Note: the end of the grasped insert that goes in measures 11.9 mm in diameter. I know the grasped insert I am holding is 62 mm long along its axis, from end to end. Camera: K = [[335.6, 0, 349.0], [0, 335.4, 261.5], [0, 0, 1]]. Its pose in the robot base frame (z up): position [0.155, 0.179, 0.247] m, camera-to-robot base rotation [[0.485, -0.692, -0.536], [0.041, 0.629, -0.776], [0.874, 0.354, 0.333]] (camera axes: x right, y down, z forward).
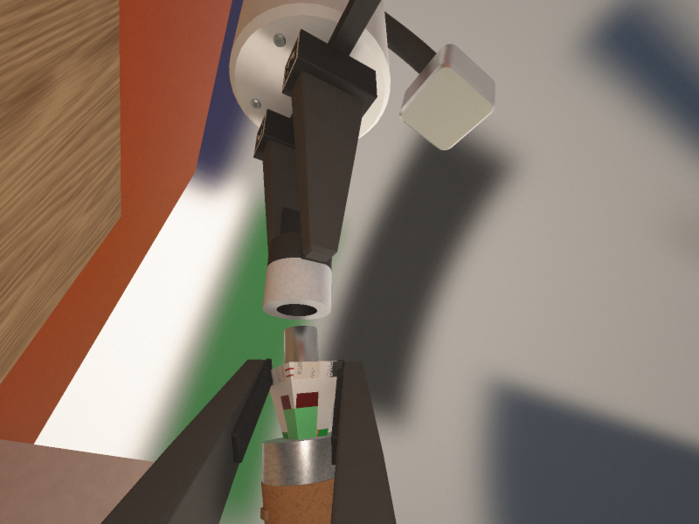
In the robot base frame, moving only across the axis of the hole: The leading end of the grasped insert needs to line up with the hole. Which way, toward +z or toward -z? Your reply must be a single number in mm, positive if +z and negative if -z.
-5.1
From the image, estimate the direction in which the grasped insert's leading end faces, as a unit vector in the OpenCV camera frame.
[-0.10, -0.92, 0.39]
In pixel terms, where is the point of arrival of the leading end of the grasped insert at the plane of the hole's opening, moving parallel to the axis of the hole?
(301, 320)
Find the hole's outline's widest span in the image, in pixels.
41 px
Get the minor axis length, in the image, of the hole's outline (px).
12 px
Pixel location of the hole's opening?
(297, 310)
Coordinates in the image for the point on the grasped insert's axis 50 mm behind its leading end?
(307, 493)
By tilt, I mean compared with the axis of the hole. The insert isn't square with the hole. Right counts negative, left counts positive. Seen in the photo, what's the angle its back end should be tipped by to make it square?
6°
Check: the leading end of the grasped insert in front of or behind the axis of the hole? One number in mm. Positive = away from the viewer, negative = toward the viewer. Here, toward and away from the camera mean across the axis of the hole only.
11.6
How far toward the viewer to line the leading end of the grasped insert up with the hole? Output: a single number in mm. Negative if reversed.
11.6
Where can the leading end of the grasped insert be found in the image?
(300, 329)
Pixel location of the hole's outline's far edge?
(296, 316)
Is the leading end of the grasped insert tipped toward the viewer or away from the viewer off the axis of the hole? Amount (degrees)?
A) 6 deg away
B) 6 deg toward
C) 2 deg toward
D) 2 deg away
C
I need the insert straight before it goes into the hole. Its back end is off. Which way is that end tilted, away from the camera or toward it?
Away from the camera.
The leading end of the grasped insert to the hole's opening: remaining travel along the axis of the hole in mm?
3.3 mm
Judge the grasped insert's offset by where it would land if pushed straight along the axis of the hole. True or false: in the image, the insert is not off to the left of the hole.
True
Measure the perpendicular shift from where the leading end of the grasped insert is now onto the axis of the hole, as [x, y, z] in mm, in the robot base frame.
[9.3, 5.0, -5.1]
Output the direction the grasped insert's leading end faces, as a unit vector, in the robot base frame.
[0.38, -0.88, -0.28]
